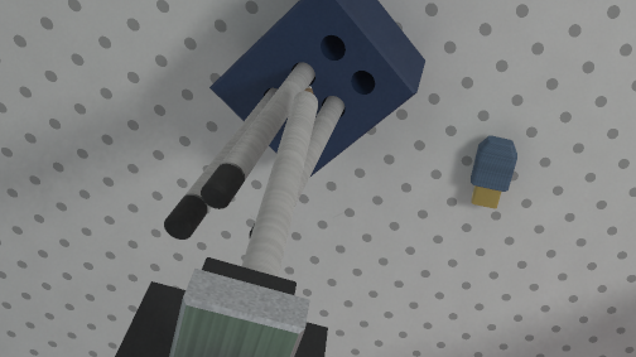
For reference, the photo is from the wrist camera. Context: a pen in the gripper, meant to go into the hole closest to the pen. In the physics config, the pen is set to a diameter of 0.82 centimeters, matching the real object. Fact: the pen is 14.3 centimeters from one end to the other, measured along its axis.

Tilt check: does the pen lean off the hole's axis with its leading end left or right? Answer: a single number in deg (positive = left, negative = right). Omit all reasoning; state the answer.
7
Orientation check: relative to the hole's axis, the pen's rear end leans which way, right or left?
Right
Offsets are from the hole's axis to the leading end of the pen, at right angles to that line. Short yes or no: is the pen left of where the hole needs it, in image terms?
Yes
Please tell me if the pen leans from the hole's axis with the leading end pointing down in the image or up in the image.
Up
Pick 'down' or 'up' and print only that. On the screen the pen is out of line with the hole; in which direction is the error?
down
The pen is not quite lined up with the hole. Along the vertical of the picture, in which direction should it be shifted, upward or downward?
Upward
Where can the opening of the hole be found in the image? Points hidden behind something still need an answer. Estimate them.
(333, 48)
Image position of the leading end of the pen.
(310, 87)
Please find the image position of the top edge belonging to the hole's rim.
(331, 35)
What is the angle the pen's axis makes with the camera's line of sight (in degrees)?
22
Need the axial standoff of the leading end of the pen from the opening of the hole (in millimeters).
35.0
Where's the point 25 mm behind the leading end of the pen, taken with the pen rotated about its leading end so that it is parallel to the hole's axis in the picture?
(292, 113)
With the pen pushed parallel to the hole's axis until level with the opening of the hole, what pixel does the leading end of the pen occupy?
(330, 57)
